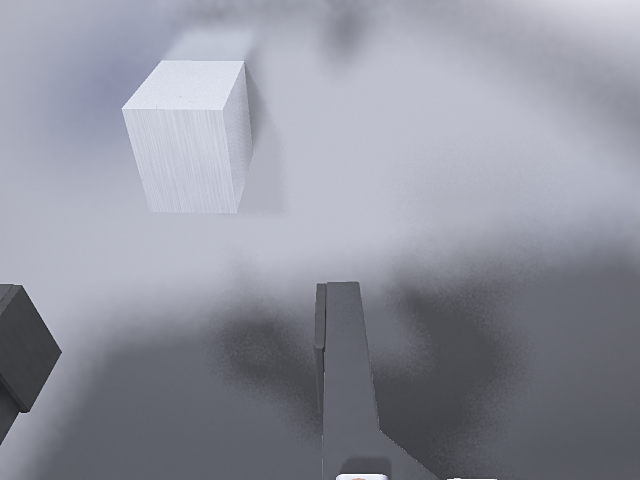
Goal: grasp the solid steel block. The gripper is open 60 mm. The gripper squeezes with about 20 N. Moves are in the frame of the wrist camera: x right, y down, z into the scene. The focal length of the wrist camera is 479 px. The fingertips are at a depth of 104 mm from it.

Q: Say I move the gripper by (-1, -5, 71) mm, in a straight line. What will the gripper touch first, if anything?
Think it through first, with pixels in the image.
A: Path of the gripper's tip: (179, 319) to (234, 274)
Height above the table: 92 mm to 34 mm
Nothing is in the way.
Answer: Nothing

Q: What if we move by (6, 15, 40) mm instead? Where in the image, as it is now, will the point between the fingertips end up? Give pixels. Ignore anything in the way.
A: (238, 347)

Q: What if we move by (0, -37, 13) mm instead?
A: (195, 159)
